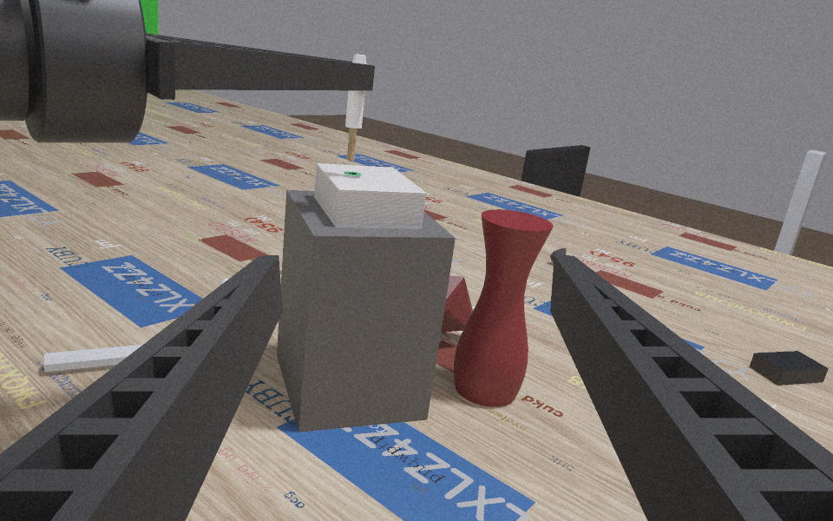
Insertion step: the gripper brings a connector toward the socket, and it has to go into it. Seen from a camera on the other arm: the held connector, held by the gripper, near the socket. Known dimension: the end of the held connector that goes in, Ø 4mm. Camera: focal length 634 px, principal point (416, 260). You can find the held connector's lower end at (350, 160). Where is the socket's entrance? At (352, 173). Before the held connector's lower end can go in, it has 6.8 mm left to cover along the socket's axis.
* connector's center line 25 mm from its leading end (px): (354, 113)
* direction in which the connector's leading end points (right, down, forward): [-0.13, 0.93, 0.33]
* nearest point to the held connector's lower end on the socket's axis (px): (354, 161)
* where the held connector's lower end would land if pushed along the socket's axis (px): (349, 173)
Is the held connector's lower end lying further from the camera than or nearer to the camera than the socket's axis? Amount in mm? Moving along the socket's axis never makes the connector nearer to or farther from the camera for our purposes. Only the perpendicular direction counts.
Unclear from this view: somewhere between 4.0 mm nearer and 7.0 mm further. A closer look or another angle would help.
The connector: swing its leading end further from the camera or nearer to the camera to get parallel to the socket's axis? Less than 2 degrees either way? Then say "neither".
neither
